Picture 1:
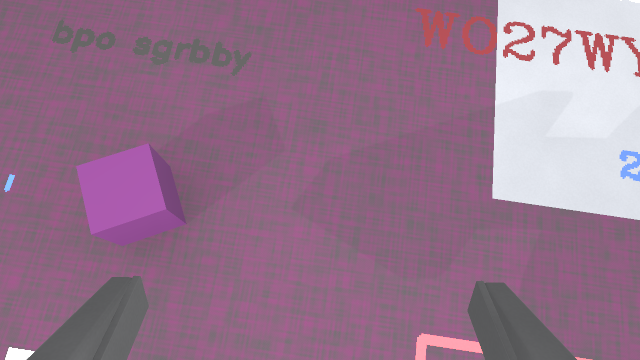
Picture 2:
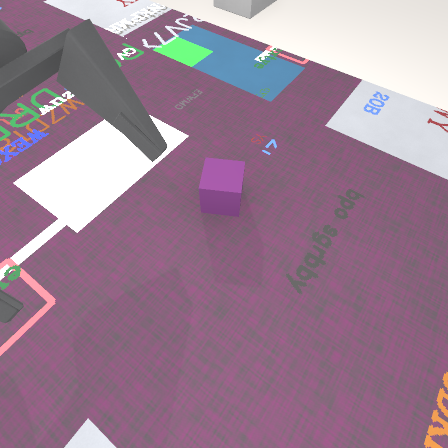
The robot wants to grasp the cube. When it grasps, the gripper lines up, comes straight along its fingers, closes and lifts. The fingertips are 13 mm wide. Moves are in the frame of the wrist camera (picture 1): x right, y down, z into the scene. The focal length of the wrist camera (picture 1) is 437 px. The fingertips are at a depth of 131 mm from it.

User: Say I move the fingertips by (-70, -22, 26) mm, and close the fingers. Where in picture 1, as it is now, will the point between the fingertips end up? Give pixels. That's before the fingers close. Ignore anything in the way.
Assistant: (116, 213)

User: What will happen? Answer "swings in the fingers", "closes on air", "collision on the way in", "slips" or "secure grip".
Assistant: secure grip

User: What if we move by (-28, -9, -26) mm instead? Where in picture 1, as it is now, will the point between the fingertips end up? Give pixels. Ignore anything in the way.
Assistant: (190, 283)

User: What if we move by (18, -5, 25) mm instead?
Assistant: (360, 260)

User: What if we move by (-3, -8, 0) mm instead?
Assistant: (298, 265)

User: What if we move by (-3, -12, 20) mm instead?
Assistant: (301, 243)

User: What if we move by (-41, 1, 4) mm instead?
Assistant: (177, 293)
